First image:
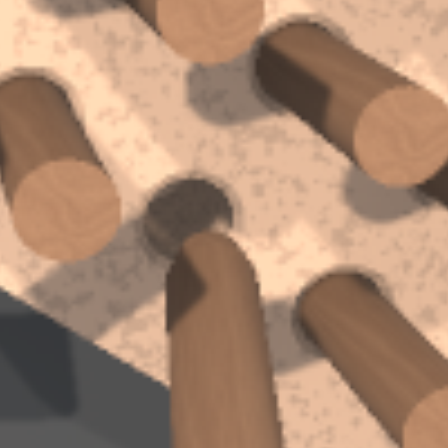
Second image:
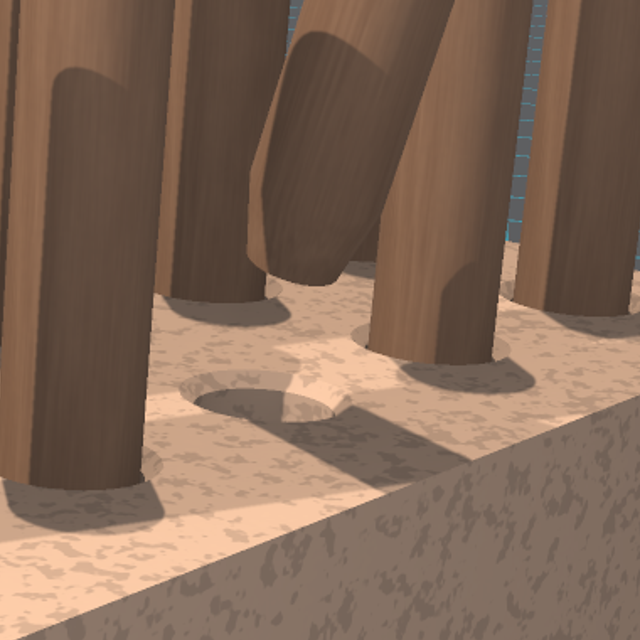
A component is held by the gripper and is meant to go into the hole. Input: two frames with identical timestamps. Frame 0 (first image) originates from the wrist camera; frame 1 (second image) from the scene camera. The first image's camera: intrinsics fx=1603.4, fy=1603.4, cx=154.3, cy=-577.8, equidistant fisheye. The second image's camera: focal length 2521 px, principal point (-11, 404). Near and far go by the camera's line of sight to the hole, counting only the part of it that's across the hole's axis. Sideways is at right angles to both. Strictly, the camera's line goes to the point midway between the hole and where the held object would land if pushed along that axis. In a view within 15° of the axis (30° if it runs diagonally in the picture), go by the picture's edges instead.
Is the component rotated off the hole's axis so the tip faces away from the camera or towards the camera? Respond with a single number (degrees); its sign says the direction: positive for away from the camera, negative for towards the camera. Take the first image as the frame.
-6
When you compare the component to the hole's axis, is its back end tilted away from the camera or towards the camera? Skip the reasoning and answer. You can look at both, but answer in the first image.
Away
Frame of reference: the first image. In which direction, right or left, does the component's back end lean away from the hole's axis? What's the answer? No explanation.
Left
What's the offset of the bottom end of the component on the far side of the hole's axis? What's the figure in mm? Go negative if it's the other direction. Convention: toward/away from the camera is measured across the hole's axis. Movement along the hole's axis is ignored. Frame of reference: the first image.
1.1
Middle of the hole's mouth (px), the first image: (190, 223)
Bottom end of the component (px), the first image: (208, 257)
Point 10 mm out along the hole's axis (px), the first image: (206, 245)
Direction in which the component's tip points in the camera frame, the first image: [-0.02, 0.00, 1.00]
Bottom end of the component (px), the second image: (292, 264)
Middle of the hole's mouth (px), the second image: (265, 395)
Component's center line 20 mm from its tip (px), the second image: (369, 29)
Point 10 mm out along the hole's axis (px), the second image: (275, 274)
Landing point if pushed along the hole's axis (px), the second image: (280, 395)
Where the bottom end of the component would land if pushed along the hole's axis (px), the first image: (191, 232)
